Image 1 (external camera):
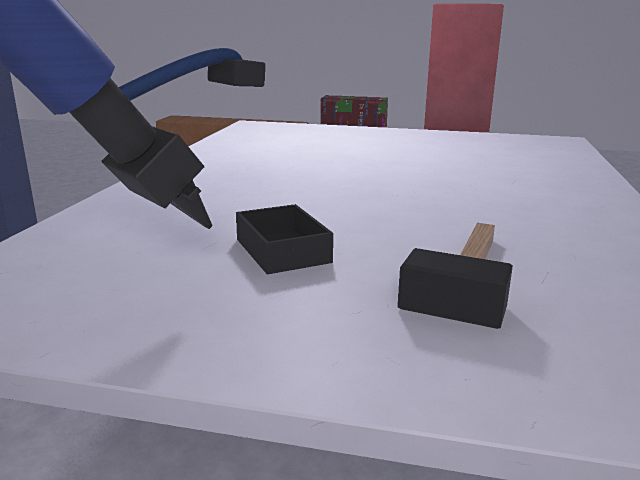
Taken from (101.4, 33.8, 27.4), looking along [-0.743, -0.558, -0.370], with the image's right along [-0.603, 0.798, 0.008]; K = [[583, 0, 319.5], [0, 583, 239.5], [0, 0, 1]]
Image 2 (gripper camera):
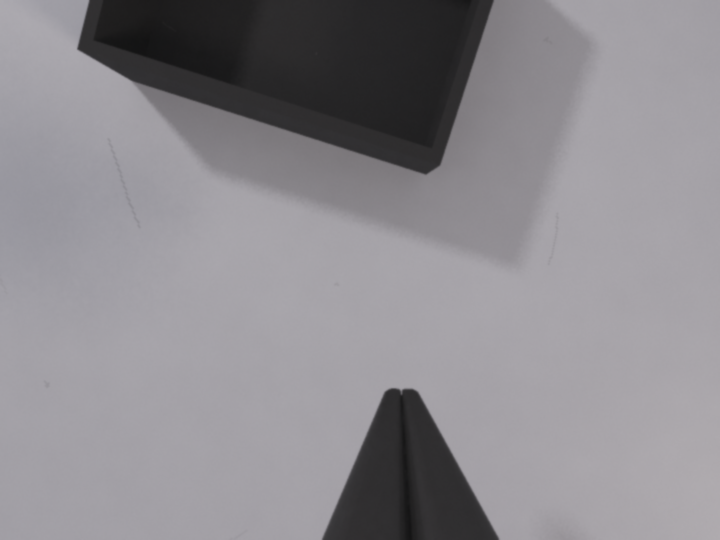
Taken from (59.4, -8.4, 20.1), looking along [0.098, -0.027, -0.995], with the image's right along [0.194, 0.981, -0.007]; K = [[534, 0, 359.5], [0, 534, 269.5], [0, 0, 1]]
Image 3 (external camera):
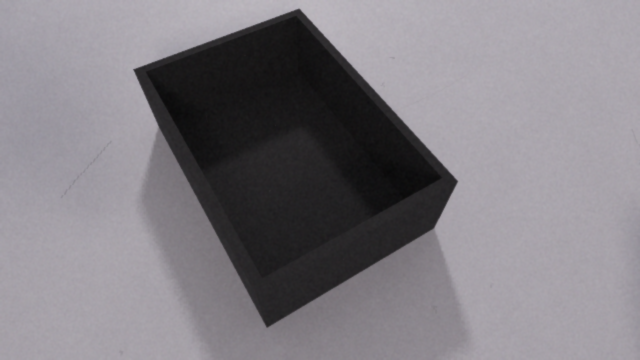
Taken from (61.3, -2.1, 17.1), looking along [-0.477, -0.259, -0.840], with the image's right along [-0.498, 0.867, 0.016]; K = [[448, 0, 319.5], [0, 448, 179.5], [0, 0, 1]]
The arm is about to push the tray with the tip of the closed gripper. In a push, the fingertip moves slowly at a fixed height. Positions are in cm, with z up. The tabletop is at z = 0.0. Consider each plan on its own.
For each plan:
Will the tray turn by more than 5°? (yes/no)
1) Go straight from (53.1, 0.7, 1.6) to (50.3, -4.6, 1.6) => yes
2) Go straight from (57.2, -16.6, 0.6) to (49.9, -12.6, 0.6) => yes
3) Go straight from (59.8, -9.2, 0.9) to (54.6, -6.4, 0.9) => yes
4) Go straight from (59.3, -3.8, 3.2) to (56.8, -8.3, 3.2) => yes
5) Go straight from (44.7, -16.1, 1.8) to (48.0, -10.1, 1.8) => yes
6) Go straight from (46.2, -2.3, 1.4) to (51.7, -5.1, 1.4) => yes
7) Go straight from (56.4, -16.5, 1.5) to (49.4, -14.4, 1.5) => yes
